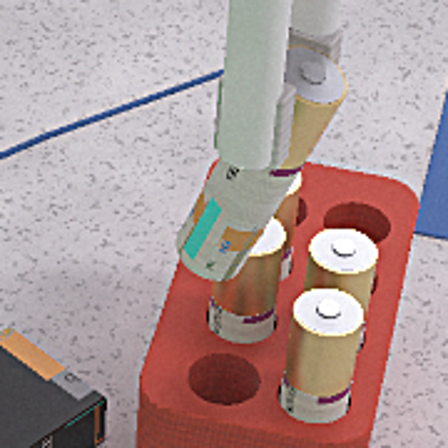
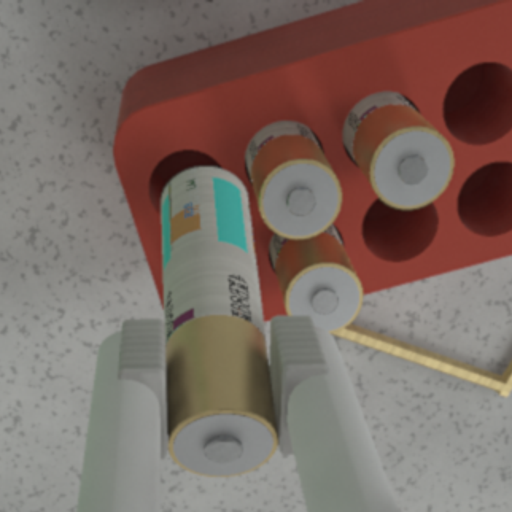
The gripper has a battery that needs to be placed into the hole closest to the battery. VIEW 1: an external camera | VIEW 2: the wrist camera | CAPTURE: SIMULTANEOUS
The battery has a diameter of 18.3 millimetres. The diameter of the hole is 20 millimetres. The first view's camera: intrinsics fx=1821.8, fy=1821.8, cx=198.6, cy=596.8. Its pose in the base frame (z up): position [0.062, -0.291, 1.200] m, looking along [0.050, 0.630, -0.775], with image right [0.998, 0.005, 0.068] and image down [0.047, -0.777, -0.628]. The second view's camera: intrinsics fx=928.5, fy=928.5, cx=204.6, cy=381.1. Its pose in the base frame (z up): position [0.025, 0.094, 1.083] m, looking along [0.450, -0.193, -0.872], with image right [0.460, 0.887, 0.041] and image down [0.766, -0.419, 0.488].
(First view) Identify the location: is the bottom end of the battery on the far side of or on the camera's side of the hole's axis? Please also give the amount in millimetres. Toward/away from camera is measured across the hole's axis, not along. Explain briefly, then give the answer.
The first view: tip at [208, 252], hole at [223, 378]
The second view: tip at [204, 201], hole at [188, 189]
Let g be the gap along the axis, d the offset away from the first view's camera, and s the offset to the right in the first view
s ≈ -7.4 mm
In the first view it looks 31.5 mm out along the axis: 0.72 g + 0.69 d + 0.01 s = 31.5
In the second view it looks 3.2 mm across the axis (right is positive): 0.94 d + 0.33 s = 3.2
Solving: g = 38.1 mm, d = 6.0 mm
Answer: far side, 6.0 mm
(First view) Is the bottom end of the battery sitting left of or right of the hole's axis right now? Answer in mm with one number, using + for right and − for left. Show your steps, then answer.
Tip at [208, 252], hole at [223, 378]
Gap along the axis ≈ 38.0 mm
Pushed straight in, it lands at [198, 360]
Its miss has a component of 27.2 px left
Scale that way ≈ 3.68 px/mm
Offset = 27.2 / 3.68 = 7.4 mm
Answer: -7.4
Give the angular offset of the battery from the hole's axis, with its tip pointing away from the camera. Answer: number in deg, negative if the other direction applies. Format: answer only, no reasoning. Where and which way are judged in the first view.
+7
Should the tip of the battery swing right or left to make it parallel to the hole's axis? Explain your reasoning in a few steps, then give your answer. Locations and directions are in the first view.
Tip at [208, 252]
50 mm back along its center line: [285, 119]
If it were straight, that would be at [223, 87]
The difference has a component of 64.7 px right
At about 4.26 px/mm, that's 64.7 / 4.26 = 15.2 mm
Its rear end leans asin(15.2 / 50) = 18° that way, so its tip points left
Answer: right
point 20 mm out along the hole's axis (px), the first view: [229, 323]
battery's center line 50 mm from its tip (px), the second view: [218, 378]
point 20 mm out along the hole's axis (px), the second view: [190, 215]
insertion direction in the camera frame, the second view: [-0.04, -0.49, 0.87]
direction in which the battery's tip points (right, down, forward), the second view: [-0.05, -0.75, 0.66]
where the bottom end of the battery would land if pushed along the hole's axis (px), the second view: [198, 152]
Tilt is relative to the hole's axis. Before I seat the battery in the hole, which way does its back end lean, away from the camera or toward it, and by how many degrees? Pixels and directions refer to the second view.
Away from the camera, by 19 degrees.
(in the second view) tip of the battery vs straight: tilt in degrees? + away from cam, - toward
-19°
